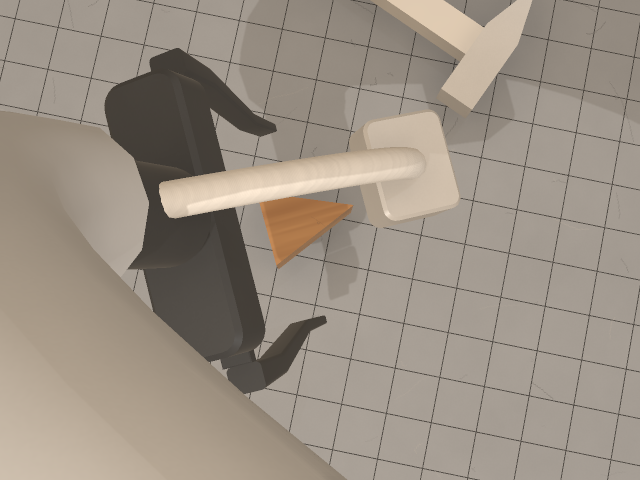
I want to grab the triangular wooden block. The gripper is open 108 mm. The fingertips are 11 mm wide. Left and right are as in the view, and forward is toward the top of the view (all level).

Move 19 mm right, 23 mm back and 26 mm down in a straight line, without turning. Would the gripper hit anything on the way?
No.
